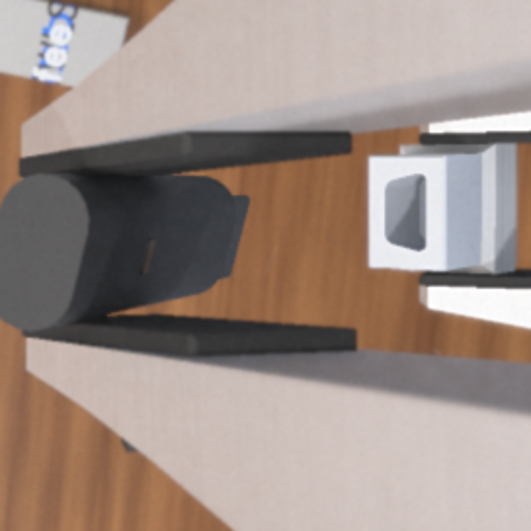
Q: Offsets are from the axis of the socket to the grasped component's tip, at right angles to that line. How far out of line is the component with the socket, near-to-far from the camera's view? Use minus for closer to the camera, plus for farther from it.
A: -2.7 mm

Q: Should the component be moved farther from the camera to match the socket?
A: Yes

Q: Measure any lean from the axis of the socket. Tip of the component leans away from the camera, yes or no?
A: Yes

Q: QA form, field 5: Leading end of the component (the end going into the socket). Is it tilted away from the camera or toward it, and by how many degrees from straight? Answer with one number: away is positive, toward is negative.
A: 15°

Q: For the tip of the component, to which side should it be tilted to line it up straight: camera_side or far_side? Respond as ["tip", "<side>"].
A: ["tip", "camera_side"]

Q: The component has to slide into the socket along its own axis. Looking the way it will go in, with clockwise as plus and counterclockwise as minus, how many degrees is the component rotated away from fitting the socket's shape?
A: +14°
